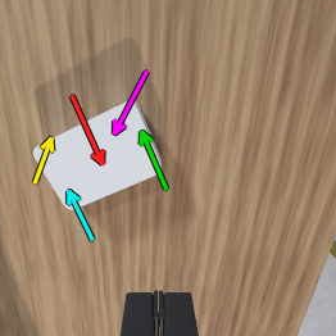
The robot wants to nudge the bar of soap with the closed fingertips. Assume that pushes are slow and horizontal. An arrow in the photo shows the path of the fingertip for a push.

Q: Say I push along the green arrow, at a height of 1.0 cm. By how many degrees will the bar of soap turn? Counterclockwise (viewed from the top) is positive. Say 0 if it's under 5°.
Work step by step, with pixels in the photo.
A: The push goes from (166, 188) to (142, 132).
In the photo, it goes mostly up.
The center of mass is at (100, 157).
The push's line passes right of the center of mass.
Pushing up, right of the center of mass, turns it counterclockwise.
Answer: 39
